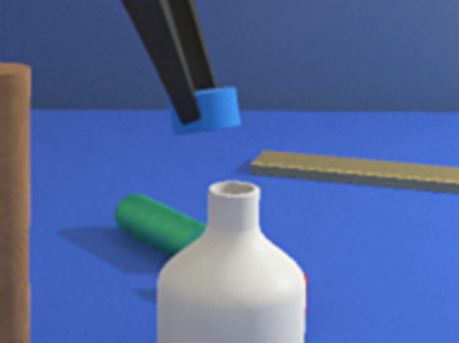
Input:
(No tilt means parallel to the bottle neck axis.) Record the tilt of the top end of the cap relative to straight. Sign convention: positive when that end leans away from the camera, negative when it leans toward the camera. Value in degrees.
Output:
9.7°
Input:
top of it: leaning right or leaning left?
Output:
left
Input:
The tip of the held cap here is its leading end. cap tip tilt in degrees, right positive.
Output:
9.0
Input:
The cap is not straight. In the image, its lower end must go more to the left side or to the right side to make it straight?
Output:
left
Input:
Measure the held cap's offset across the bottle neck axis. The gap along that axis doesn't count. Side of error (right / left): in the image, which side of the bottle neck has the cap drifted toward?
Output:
Left
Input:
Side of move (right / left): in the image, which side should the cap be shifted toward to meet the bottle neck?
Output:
Right
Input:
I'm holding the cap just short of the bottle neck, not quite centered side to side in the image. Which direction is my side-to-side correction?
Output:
Rightward.
